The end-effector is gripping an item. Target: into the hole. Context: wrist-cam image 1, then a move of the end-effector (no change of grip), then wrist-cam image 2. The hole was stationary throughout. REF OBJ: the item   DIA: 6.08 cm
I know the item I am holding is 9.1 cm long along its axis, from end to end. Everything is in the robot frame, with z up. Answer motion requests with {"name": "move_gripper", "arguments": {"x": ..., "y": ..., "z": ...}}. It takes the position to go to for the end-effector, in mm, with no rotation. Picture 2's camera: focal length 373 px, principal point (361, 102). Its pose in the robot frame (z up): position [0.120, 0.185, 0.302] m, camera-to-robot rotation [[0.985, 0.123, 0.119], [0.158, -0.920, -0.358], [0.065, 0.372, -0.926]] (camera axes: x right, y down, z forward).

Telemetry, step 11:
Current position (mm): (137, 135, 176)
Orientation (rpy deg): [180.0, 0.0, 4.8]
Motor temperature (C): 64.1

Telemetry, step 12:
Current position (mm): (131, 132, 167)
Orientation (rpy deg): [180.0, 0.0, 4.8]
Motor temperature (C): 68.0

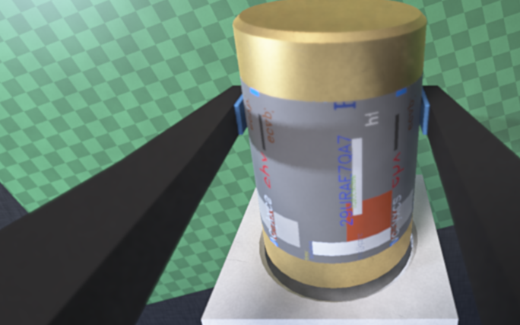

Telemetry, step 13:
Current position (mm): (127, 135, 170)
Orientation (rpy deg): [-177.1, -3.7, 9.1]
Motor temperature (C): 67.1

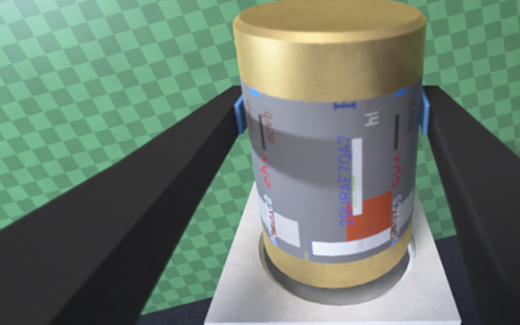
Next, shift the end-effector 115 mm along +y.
{"name": "move_gripper", "arguments": {"x": 127, "y": 250, "z": 170}}
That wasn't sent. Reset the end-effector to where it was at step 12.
{"name": "move_gripper", "arguments": {"x": 131, "y": 132, "z": 167}}
